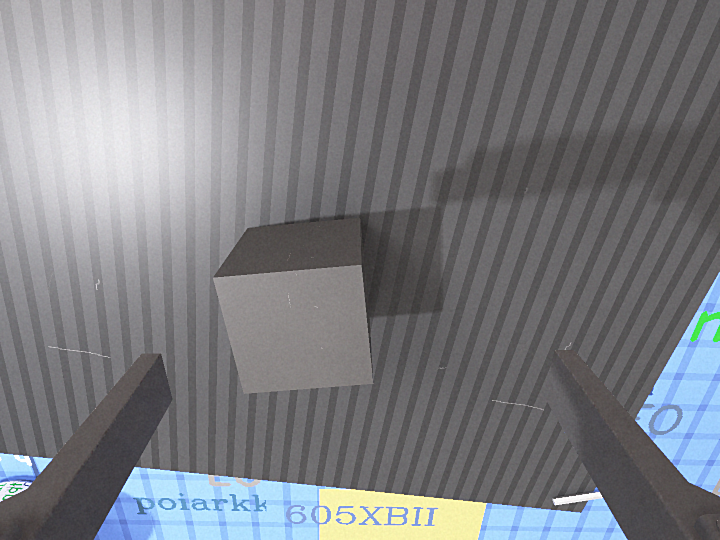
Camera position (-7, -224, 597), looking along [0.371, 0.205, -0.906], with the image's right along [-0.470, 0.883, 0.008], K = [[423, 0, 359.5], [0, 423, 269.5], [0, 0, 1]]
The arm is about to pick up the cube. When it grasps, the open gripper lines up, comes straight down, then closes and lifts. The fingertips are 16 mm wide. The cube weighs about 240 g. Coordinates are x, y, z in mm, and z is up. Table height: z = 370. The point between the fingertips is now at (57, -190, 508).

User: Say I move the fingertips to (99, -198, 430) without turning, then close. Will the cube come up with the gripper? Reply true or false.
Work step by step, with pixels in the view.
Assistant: Open fingertips: (191, 323) and (408, 321)
Their height above the table: 60 mm
Way in: clear.
The fingers overlap it by 5 mm from their tips.
Width at the pads: 65 mm
Once gripped, the pads press on it about 5° from head-on.
Weight: about 240 g
Center of mass: (305, 300), 3 mm horizontally from the middle of where it's gripped
The pads can hold that.
Answer: true

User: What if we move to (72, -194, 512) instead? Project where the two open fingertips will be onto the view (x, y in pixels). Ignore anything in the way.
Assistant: (129, 418) and (508, 415)

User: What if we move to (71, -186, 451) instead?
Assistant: (225, 312) and (477, 310)

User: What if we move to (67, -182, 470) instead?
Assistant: (224, 334) and (505, 332)

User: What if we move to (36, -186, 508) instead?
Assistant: (207, 322) and (614, 318)

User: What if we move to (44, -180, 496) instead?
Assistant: (231, 328) and (586, 325)

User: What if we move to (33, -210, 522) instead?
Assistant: (77, 298) and (573, 295)

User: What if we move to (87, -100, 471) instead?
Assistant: (395, 451) and (638, 448)
